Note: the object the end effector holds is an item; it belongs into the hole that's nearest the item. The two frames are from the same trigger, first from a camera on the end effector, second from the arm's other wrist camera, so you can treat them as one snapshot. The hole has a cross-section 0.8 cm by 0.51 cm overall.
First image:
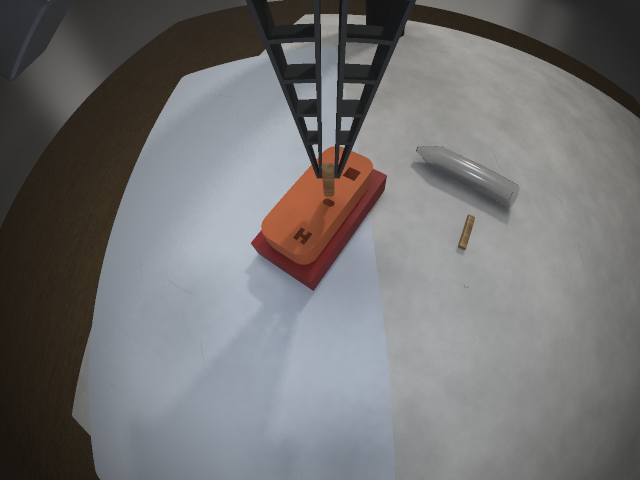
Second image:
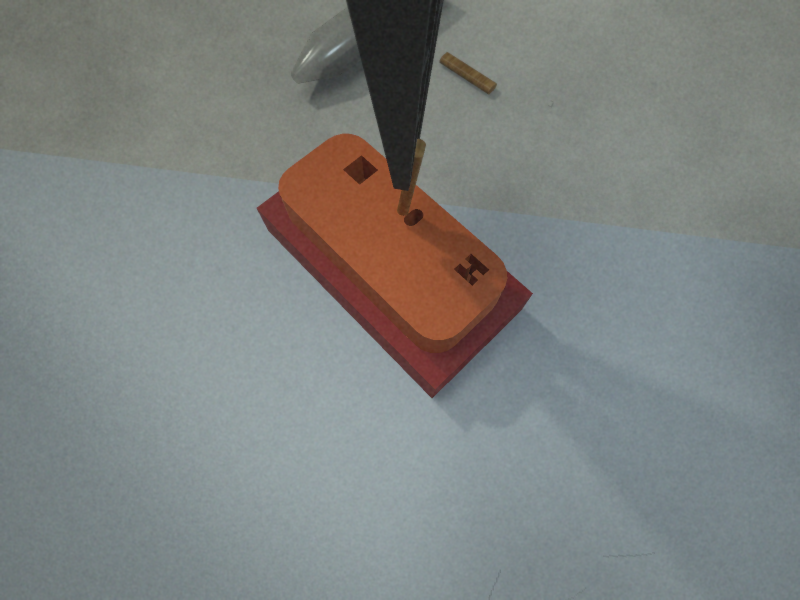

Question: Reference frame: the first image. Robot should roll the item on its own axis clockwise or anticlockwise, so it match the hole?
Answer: clockwise

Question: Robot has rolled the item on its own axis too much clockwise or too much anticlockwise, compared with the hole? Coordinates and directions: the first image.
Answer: anticlockwise

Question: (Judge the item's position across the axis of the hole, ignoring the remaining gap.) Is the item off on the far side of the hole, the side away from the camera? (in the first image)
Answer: Yes

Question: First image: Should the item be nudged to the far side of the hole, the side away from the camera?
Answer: No

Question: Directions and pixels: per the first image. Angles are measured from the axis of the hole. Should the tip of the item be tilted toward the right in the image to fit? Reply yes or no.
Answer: yes

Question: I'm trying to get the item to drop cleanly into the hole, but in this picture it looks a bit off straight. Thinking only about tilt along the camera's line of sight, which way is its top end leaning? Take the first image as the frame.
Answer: Toward the camera

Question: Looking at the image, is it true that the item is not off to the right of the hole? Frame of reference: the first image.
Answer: No

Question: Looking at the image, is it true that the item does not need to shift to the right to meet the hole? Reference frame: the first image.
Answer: Yes
